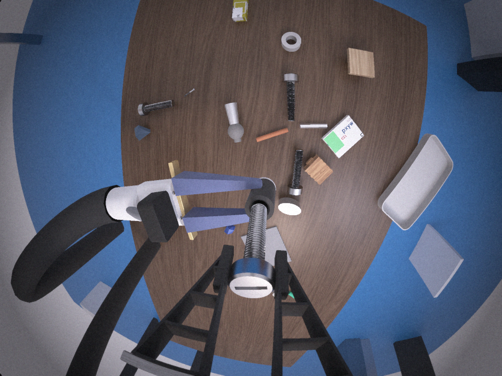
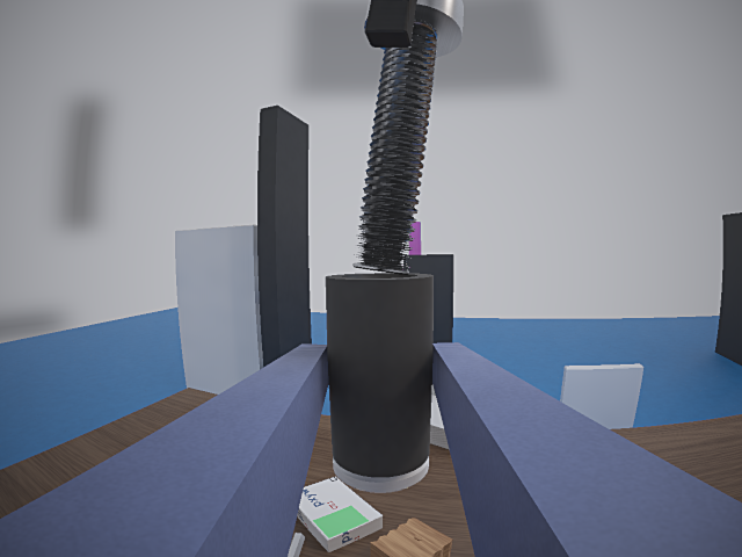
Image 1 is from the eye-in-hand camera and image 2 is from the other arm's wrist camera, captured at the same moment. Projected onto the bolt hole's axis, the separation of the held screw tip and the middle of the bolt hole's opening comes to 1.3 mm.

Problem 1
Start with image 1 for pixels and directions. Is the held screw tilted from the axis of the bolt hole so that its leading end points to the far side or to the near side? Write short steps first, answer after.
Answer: If it were straight, the held screw would be seen about 27° from end-on
It's seen about 35° from end-on
Its tail end leans 35 - 27 = 8° to the far side, so its leading end points to the near side
=> near side
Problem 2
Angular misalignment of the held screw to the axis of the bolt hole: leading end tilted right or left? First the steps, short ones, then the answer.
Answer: Leading end at (259, 209)
50 mm back along its center line: (255, 247)
If it were straight, that would be at (251, 239)
The difference has a component of 5.1 px right
At about 1.32 px/mm, that's 5.1 / 1.32 = 3.9 mm
Its tail end leans asin(3.9 / 50) = 4° that way, so its leading end points left
=> left
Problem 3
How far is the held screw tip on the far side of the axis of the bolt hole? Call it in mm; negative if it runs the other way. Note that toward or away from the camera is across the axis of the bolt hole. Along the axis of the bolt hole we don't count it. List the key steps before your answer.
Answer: Image 1: leading end at (259, 209), bolt hole at (259, 208)
Image 2: leading end at (380, 271), bolt hole at (379, 275)
Let g be the gap along the axis, d the offset away from image 1's camera, and s the offset to the right in image 1
s ≈ -0.1 mm
In image 1 it looks 0.9 mm out along the axis: 0.46 g + 0.89 d = 0.9
In image 2 it looks 1.3 mm out along the axis: 1.0 g - 0.02 d + 0.06 s = 1.3
Solving: g = 1.3 mm, d = 0.3 mm
=> 0.3
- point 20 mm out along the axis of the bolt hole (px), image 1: (257, 218)
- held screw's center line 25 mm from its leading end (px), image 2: (393, 180)
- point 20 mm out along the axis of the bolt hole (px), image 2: (378, 201)
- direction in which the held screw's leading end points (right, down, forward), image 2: [-0.14, 0.99, 0.03]
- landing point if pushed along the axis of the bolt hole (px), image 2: (380, 275)
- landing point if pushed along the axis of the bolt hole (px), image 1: (259, 209)
